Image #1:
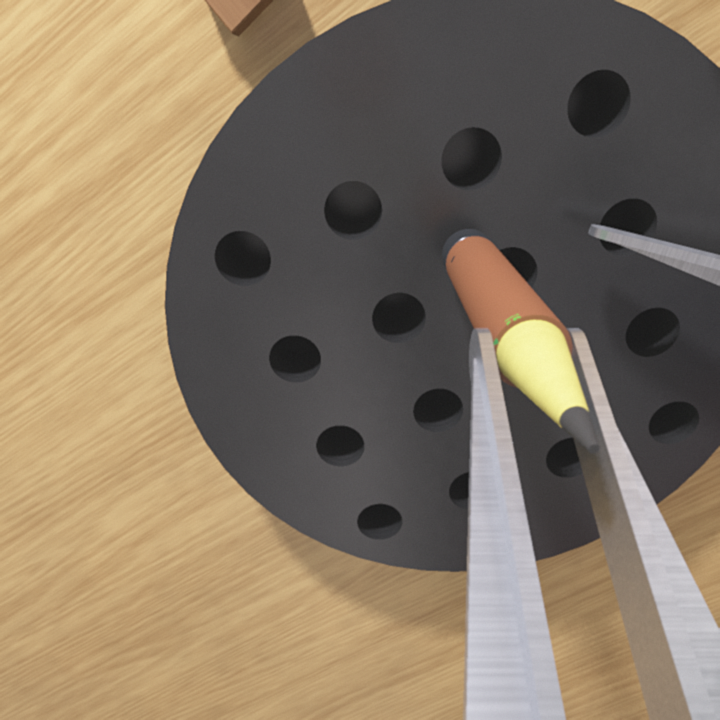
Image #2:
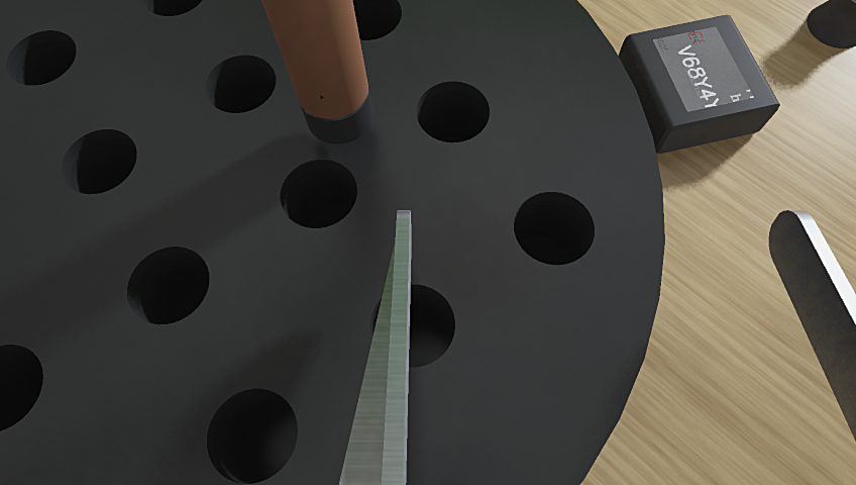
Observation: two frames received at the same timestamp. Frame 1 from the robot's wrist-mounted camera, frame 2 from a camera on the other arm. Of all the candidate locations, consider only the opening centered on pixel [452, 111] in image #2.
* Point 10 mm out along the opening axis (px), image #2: [453, 89]
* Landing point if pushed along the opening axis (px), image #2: [344, 131]

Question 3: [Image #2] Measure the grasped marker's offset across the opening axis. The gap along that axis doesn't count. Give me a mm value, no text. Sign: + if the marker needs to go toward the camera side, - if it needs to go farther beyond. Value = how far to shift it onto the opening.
-2.5

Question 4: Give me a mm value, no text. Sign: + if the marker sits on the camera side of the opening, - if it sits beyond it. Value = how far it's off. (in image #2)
2.5
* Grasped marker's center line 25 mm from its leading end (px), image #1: [479, 272]
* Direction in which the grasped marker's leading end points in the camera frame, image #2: [0.03, 0.39, 0.92]
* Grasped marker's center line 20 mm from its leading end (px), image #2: [327, 70]
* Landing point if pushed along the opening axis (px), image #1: [463, 249]

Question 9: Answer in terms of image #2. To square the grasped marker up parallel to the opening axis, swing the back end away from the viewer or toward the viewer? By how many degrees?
0.0 degrees
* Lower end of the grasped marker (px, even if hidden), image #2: [340, 117]
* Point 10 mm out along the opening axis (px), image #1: [476, 162]
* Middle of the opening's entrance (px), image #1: [471, 159]
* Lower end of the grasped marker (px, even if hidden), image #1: [466, 253]

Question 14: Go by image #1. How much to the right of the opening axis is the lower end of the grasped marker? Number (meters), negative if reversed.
-0.0004

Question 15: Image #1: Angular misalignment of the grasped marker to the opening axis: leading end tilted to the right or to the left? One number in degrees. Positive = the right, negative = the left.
0.0
